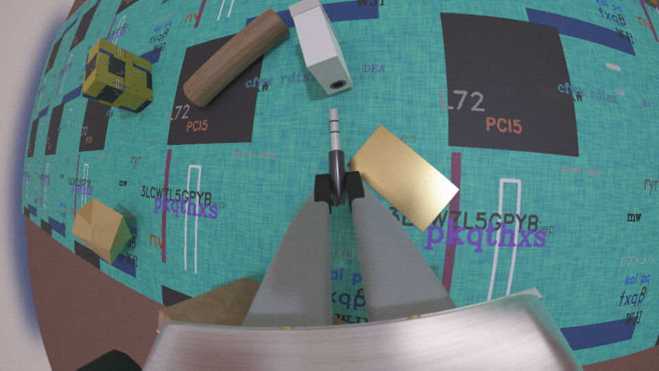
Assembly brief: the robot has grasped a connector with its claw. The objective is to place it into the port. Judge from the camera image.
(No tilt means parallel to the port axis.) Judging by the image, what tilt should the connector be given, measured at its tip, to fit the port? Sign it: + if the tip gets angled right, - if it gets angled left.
-11.5°
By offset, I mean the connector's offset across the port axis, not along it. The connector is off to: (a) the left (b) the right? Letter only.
a
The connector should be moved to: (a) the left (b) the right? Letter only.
b
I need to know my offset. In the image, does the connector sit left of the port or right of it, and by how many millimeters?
Left of it, 7.8 mm
